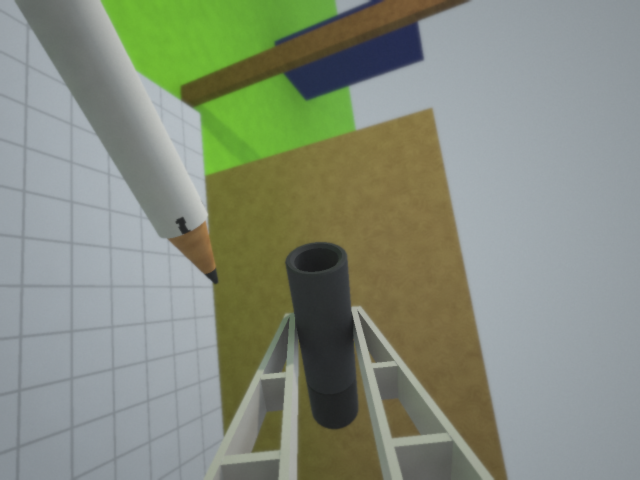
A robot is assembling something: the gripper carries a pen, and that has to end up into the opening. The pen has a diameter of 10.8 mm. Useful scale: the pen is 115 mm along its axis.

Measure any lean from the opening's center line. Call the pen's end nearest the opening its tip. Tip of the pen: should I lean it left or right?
Left.
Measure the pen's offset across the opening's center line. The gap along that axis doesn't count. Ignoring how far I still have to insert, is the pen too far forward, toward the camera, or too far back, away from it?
It's too far forward.
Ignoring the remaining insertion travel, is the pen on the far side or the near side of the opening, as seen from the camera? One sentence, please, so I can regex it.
It is on the near side.
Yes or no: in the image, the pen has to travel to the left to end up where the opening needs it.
No
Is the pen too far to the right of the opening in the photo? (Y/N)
N
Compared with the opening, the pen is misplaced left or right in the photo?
Left
